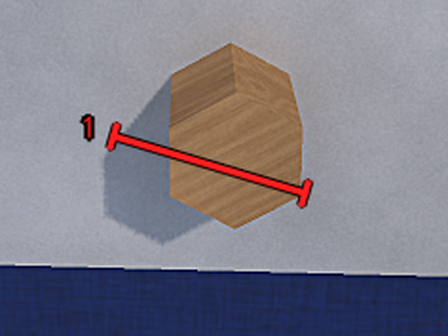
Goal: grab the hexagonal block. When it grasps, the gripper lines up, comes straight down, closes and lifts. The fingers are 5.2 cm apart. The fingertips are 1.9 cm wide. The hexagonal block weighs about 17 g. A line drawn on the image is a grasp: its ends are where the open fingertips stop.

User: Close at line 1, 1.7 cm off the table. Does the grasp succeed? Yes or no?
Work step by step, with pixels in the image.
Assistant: Open fingertips: [113, 136] and [304, 193]
Way in: clear.
The fingers overlap it by 1.5 cm from their tips.
Width at the pads: 3.4 cm
Once gripped, the pads press on it about 10° from head-on.
Weight: about 17 g
Center of mass: [232, 132], 1.0 cm horizontally from the middle of where it's gripped
The pads can hold that.
Answer: Yes
